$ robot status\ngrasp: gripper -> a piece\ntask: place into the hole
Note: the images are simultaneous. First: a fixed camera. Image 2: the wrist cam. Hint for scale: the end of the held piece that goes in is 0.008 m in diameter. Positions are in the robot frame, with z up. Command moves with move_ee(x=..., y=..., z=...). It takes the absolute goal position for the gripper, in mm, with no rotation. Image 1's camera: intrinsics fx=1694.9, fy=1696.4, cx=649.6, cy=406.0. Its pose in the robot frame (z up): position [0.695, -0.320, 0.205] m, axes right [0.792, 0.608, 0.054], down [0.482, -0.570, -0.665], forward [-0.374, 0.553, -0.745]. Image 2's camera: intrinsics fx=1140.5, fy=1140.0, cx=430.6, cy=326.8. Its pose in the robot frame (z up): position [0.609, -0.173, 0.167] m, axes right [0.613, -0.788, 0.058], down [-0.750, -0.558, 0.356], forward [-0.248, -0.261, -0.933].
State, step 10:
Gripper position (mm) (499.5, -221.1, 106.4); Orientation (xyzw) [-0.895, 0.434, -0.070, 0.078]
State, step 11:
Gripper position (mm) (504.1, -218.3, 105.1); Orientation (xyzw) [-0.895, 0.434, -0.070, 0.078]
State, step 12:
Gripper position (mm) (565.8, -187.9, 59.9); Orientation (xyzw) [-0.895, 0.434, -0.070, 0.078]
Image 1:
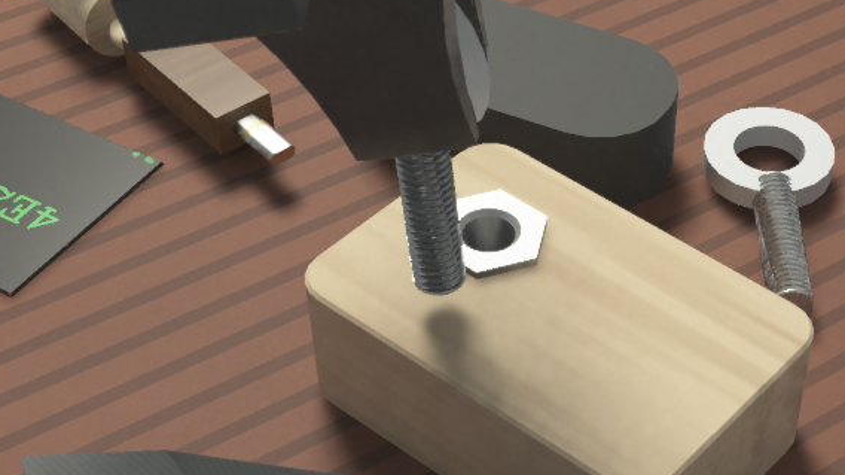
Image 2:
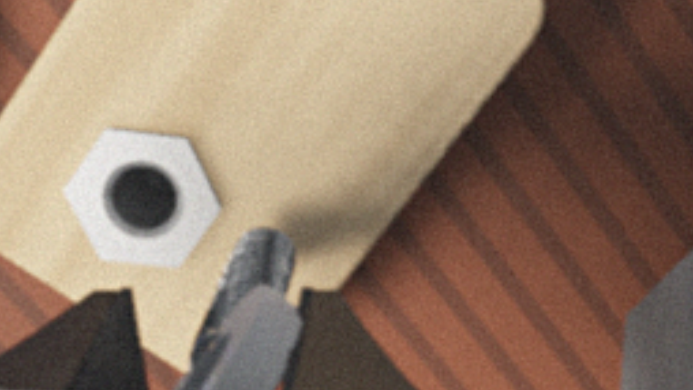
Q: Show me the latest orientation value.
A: [-0.895, 0.434, -0.070, 0.078]
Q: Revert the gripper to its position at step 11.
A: move_ee(x=504.1, y=-218.3, z=105.1)
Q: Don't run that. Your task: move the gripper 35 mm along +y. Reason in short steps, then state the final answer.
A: Now at (565.8, -187.9, 59.9)
Move by (0.0, 35.0, 0.0)
x: 565.8 + 0.0 = 565.8
y: -187.9 + 35.0 = -152.9
z: 59.9 + 0.0 = 59.9
Answer: move_ee(x=565.8, y=-152.9, z=59.9)
